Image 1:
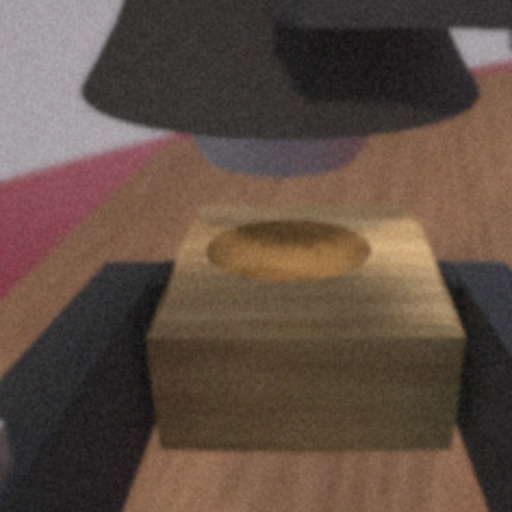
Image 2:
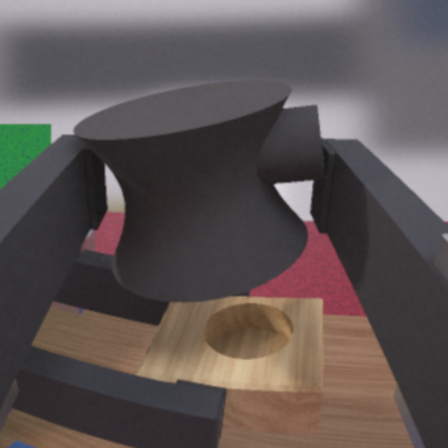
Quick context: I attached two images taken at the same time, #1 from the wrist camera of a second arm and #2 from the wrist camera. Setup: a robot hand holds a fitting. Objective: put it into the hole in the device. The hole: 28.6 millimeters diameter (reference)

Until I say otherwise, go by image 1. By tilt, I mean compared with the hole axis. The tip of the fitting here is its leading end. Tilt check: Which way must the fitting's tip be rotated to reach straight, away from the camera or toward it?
The tip must be rotated 6° toward the camera.
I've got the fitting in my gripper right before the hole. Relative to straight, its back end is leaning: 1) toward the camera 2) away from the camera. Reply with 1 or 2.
1
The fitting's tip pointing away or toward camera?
away
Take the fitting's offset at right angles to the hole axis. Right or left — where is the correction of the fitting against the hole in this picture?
Right
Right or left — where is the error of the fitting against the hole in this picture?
Left
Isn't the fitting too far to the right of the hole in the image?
No
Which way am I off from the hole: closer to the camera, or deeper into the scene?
Closer to the camera.
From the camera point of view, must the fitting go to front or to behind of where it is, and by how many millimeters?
To behind, 9.6 mm
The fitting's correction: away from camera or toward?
Away from the camera.
